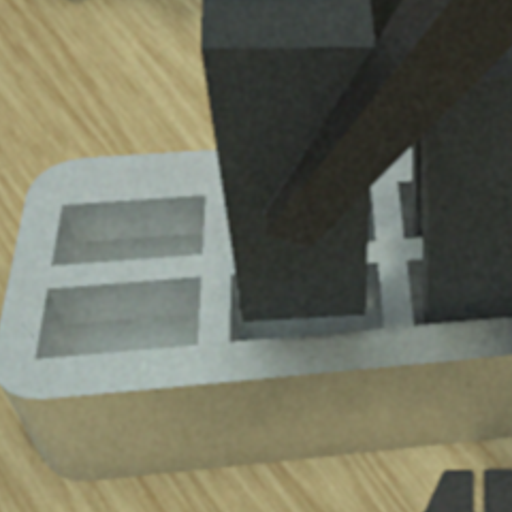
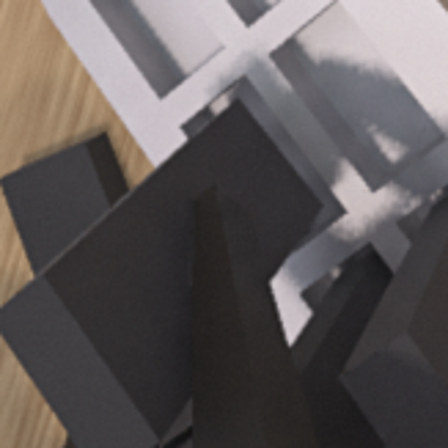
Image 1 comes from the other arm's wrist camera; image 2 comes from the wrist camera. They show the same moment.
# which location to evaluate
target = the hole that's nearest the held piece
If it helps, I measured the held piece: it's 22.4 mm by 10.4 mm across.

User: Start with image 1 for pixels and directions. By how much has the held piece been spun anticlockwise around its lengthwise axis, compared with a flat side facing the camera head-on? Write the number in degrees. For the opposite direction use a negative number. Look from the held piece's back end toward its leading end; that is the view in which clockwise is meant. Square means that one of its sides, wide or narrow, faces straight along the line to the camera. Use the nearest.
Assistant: -0.7

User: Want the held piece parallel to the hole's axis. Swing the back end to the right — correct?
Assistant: No

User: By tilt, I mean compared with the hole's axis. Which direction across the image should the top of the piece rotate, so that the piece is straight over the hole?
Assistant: Left

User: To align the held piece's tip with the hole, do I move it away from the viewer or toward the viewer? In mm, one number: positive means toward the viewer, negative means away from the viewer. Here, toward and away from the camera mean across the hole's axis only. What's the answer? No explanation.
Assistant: 0.4

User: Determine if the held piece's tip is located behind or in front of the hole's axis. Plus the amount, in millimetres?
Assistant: 0.4 mm behind

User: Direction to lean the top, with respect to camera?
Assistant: Away from the camera.

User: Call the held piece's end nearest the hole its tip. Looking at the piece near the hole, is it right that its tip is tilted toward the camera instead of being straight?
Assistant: No
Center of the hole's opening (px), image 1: (306, 300)
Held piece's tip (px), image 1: (303, 295)
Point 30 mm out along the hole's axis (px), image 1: (289, 190)
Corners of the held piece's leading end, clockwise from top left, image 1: (242, 275), (362, 269), (366, 315), (242, 322)
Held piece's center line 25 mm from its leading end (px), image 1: (299, 213)
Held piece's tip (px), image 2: (259, 167)
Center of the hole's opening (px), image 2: (261, 168)
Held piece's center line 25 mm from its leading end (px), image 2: (205, 227)
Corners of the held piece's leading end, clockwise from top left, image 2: (197, 130), (238, 96), (324, 206), (280, 238)
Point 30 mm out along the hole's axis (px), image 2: (200, 222)
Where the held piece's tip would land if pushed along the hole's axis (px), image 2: (261, 165)
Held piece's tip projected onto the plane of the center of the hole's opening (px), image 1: (304, 299)

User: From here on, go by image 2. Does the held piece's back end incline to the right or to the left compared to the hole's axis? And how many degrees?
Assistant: 1.8° left

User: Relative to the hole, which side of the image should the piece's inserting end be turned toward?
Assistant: Left

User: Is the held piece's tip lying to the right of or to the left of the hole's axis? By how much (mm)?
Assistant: 0.1 mm right

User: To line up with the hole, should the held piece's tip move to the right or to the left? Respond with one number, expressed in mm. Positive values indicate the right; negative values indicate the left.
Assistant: -0.1
